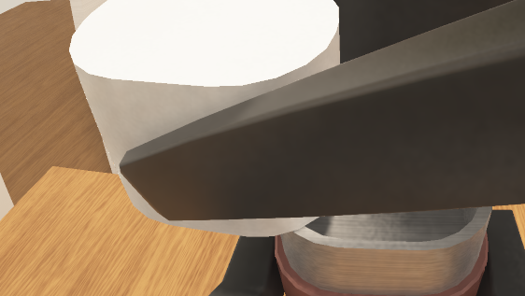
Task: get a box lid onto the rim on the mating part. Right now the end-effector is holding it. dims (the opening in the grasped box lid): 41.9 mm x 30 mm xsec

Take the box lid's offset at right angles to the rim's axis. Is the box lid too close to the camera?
No.
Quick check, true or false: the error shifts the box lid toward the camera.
False
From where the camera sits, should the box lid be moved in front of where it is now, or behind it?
in front
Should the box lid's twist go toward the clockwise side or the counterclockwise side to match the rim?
counterclockwise
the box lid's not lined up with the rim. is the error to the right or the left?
to the left
